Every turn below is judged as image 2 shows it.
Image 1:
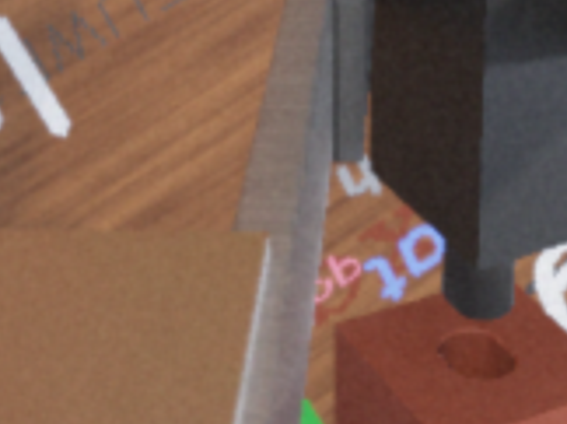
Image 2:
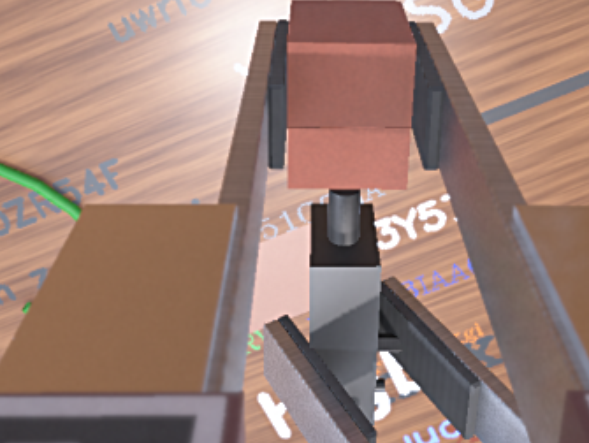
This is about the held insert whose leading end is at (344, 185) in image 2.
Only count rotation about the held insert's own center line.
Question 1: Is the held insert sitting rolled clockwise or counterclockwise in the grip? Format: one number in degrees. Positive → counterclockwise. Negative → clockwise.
-29
